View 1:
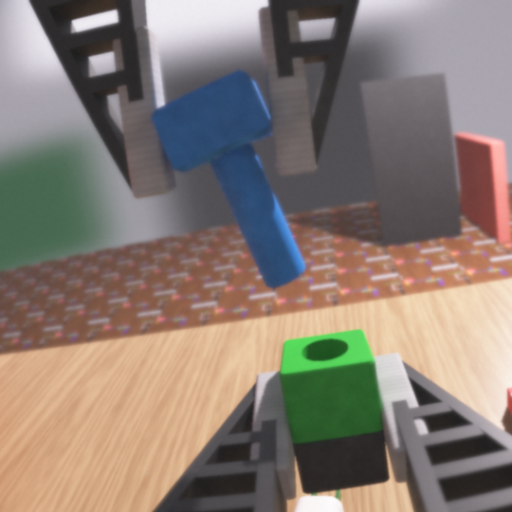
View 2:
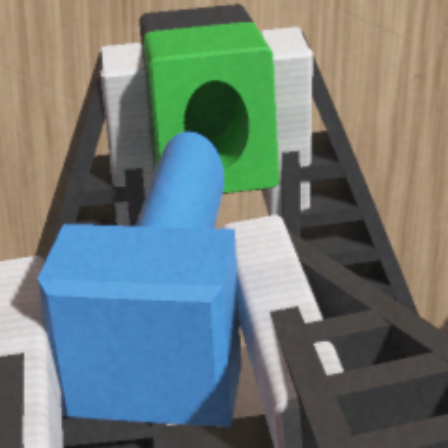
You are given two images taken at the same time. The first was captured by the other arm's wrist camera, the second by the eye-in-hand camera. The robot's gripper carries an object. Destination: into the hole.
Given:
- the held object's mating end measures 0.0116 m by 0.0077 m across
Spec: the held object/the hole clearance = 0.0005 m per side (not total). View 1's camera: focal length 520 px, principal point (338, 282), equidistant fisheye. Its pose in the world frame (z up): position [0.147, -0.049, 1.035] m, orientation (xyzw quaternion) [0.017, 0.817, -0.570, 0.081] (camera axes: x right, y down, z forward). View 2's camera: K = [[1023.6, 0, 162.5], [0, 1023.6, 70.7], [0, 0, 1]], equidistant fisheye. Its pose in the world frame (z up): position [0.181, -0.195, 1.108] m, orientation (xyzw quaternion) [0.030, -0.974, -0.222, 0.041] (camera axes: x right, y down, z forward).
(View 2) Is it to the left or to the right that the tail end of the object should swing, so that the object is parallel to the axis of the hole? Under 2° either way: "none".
Right
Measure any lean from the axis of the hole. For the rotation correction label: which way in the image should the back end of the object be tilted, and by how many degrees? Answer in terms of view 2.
Right, 15°
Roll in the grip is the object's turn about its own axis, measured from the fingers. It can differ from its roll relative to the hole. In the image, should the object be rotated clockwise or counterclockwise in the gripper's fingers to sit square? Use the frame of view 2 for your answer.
counterclockwise
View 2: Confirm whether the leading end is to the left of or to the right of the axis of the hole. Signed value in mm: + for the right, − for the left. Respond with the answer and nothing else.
-4.7
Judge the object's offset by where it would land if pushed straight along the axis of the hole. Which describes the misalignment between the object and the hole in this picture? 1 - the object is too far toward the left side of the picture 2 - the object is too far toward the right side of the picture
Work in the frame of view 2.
1
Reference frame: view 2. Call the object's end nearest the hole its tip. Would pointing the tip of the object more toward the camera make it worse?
Yes
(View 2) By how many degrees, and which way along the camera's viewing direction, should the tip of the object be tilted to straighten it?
2° away from the camera
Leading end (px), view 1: (285, 276)
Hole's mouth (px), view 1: (324, 349)
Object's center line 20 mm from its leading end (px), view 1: (238, 170)
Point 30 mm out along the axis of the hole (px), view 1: (299, 182)
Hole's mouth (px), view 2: (216, 126)
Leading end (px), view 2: (191, 175)
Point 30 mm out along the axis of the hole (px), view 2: (253, 226)
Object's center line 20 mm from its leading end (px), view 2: (162, 272)
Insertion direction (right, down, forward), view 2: [-0.08, -0.30, 0.95]
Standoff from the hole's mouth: 14.4 mm
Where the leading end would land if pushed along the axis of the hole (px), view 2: (180, 131)
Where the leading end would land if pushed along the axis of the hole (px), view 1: (298, 353)
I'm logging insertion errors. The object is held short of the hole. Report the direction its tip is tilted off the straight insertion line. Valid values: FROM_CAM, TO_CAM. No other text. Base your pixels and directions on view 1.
FROM_CAM
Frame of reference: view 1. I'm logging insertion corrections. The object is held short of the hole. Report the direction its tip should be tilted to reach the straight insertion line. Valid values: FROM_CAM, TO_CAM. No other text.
TO_CAM
